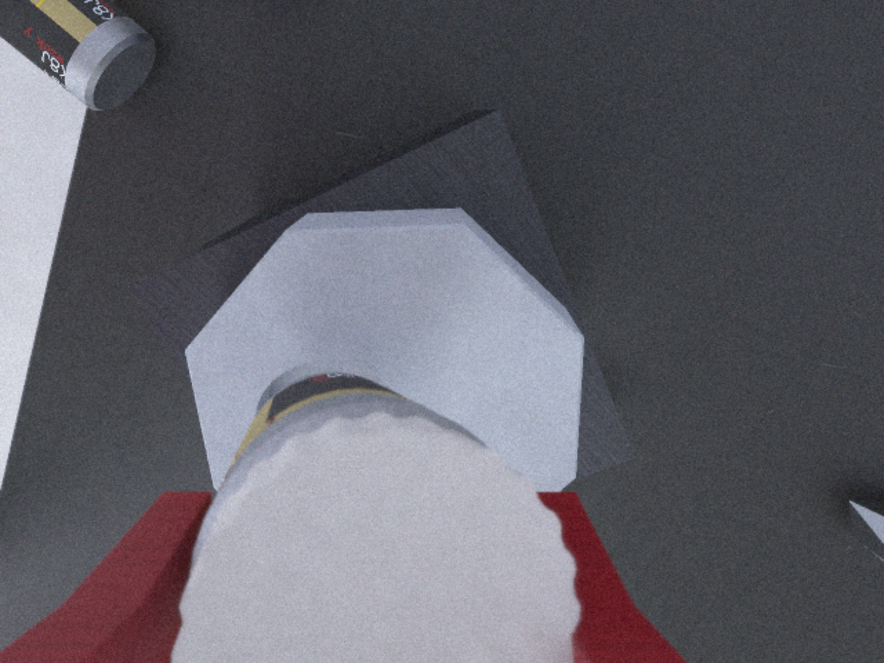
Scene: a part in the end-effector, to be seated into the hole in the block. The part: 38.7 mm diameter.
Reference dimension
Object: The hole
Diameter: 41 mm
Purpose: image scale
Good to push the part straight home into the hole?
Not yet. Tilt the part's back end 7 degrees left and 25 degrees away from the camera, pivoting on its leading end. Move the part 1.8 mm left and 6.7 mm away from the camera. Then push it straight in.
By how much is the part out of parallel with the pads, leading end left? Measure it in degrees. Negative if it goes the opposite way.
15
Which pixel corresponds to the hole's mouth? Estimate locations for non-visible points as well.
(331, 431)
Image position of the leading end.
(331, 455)
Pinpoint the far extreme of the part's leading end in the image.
(311, 530)
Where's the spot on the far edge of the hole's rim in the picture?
(311, 491)
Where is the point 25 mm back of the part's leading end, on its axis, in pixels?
(340, 481)
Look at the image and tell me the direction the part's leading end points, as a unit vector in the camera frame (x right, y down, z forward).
[-0.26, 0.02, 0.97]
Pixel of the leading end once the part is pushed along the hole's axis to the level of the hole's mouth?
(345, 412)
